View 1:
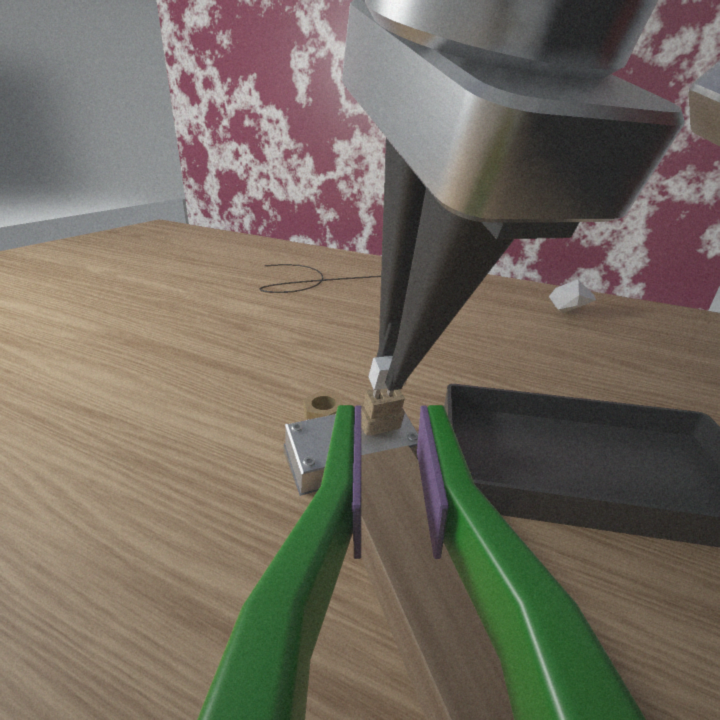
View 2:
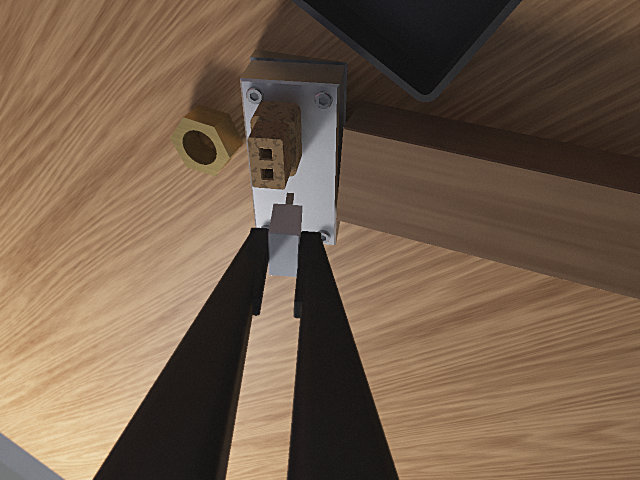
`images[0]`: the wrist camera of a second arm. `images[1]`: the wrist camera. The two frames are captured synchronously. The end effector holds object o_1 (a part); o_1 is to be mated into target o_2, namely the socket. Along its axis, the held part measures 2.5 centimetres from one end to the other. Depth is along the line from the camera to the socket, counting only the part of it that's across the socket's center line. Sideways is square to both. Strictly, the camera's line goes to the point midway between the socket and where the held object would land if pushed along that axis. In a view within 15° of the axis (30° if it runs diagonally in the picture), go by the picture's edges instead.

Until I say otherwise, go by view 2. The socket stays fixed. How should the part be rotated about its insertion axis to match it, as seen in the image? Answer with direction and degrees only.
counterclockwise 4 degrees
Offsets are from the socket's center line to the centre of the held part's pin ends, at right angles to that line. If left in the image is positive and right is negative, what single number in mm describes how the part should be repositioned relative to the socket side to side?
+12.2 mm
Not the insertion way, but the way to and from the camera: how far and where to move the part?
4.2 mm closer to the camera
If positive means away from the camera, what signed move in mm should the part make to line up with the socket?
-4.2 mm
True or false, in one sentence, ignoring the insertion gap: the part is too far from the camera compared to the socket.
True, it is too far from the camera.
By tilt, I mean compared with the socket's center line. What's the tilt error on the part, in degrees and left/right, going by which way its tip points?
6° left
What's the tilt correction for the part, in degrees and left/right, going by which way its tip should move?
6° right
